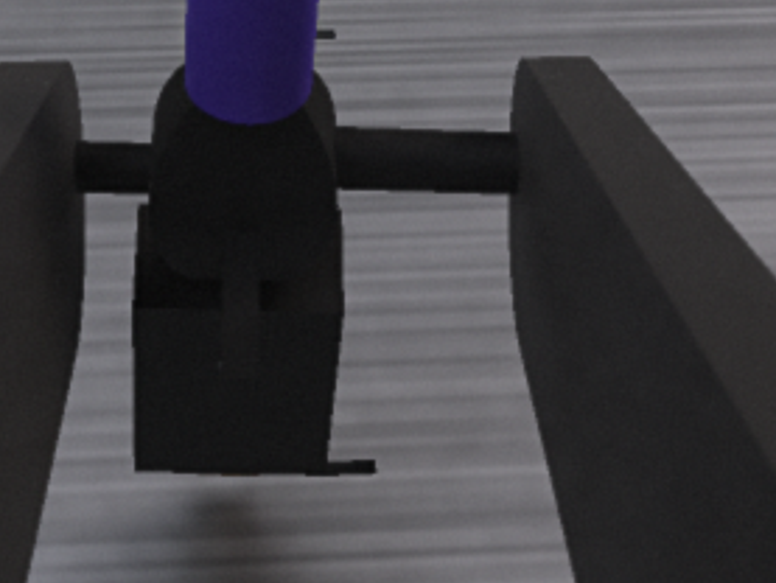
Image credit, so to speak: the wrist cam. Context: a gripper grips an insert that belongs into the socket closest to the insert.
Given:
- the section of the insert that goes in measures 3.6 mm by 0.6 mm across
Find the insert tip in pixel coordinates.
(228, 471)
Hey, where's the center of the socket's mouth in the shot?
(340, 468)
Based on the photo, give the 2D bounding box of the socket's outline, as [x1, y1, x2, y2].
[305, 459, 376, 477]
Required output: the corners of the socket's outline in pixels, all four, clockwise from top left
(305, 462), (375, 459), (376, 474), (305, 477)
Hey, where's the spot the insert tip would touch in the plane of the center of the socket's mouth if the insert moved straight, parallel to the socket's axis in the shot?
(229, 484)
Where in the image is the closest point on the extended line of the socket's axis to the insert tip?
(340, 454)
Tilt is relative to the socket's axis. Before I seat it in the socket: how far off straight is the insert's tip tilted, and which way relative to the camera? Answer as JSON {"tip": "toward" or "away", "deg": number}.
{"tip": "away", "deg": 10}
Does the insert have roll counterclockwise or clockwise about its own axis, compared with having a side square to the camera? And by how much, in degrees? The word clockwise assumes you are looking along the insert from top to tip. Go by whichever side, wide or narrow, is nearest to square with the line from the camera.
1° counterclockwise
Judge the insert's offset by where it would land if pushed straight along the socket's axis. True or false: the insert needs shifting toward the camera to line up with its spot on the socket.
False
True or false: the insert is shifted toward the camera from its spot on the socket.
True
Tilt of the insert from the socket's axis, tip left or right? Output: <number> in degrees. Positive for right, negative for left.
-3
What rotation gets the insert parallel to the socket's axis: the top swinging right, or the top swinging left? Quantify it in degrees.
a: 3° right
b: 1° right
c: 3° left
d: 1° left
c
